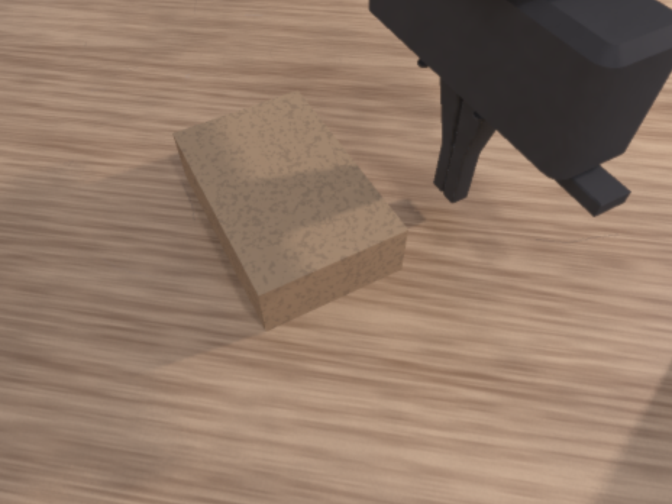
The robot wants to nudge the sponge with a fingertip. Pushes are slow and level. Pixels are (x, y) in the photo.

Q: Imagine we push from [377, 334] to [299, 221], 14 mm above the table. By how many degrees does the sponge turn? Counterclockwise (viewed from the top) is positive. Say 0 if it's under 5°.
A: 0
